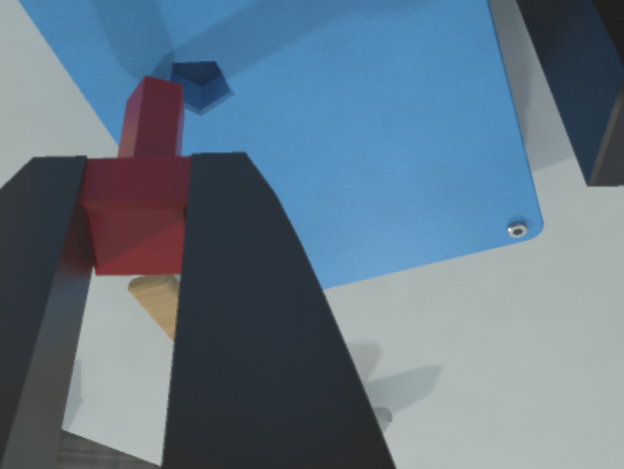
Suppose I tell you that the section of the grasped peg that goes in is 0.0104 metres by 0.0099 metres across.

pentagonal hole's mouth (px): (197, 86)
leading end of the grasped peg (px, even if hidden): (158, 97)
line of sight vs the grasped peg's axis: 37°
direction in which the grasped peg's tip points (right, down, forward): [-0.01, -0.64, 0.77]
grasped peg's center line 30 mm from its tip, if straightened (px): (144, 227)
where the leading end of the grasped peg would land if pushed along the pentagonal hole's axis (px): (159, 88)

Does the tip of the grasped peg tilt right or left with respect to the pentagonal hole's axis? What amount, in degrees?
0°

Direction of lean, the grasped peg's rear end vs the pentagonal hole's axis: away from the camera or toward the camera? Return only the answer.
toward

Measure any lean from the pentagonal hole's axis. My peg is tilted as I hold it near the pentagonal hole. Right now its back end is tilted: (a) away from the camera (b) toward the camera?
b

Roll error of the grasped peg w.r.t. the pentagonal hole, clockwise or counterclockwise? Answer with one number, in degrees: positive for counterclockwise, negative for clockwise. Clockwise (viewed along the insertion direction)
-20

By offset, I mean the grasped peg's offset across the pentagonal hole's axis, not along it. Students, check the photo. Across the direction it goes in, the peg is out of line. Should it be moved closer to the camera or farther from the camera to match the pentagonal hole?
Closer
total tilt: 4°
